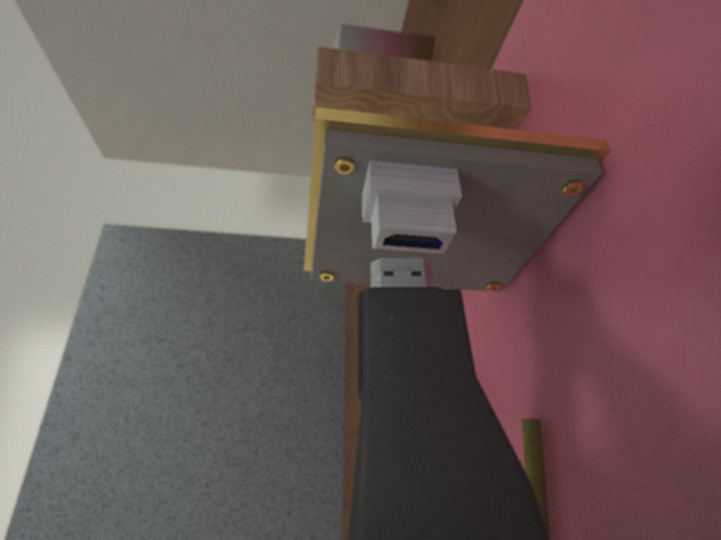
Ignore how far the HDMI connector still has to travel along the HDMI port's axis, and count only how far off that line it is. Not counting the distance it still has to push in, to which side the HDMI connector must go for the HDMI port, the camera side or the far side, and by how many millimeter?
To the far side, 0.9 mm.
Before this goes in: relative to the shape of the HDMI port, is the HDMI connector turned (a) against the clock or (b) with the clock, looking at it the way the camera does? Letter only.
a
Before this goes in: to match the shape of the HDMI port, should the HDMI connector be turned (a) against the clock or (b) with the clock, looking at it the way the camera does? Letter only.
b
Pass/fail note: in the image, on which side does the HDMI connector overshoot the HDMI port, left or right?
Left
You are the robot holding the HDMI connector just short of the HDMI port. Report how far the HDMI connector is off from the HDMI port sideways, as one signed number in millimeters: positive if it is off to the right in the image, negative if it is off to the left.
-3.5 mm
